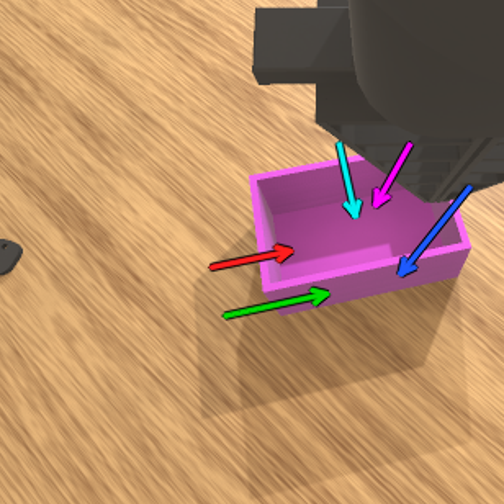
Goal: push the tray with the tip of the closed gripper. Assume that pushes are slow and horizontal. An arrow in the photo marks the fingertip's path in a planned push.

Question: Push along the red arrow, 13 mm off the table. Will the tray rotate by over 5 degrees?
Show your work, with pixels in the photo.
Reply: The push goes from (211, 267) to (290, 251).
In the photo, it goes mostly right.
The center of mass is at (358, 232). Projected to the push's height, it's at (359, 236).
The push's line passes through the center of mass.
Pushing right, through the center of mass, slides it with almost no turn.
Answer: No.
